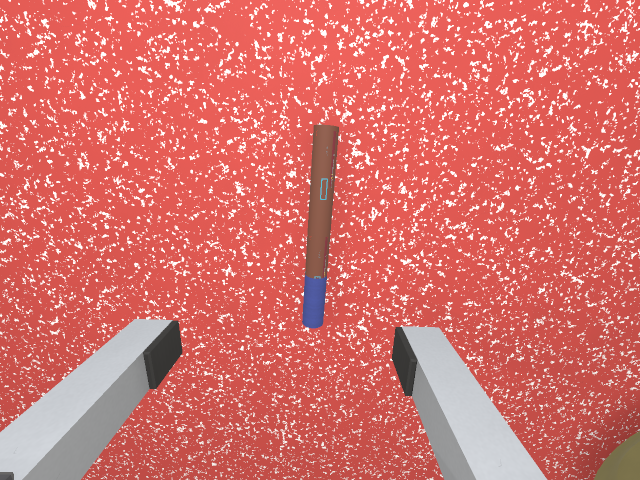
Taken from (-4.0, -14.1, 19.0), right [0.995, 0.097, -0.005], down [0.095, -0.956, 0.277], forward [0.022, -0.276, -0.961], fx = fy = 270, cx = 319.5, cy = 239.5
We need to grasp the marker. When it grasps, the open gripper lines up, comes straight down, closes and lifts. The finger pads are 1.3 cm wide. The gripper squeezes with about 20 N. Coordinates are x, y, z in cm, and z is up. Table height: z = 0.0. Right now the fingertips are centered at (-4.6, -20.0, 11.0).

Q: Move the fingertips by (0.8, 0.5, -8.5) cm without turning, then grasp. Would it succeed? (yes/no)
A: no

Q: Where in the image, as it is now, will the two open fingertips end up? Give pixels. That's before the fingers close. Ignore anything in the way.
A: (260, 248) and (373, 251)

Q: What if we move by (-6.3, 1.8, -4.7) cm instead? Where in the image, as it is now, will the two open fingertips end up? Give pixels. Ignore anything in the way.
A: (96, 234) and (246, 238)

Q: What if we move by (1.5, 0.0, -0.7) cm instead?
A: (231, 327) and (427, 333)

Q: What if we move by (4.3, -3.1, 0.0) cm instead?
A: (298, 415) and (490, 421)

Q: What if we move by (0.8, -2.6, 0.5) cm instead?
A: (201, 410) and (405, 415)

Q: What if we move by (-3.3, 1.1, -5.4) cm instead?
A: (168, 249) and (308, 253)

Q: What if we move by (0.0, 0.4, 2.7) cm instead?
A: (125, 391) and (423, 399)

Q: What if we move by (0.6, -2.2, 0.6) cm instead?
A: (193, 402) and (404, 407)

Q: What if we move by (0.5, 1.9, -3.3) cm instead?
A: (227, 253) and (392, 258)
